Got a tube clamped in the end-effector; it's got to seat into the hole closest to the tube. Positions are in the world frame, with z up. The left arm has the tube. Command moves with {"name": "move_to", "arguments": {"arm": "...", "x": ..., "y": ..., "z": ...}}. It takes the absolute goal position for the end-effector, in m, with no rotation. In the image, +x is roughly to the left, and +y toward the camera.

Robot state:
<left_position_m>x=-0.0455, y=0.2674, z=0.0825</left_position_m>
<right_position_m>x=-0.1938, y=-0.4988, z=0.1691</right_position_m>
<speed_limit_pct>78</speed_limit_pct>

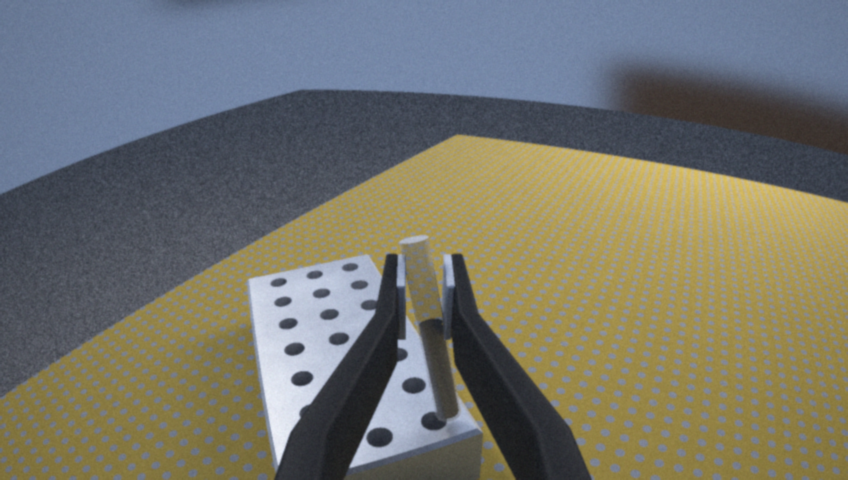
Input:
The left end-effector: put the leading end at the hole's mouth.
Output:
{"name": "move_to", "arguments": {"arm": "left", "x": -0.0398, "y": 0.2664, "z": 0.0775}}
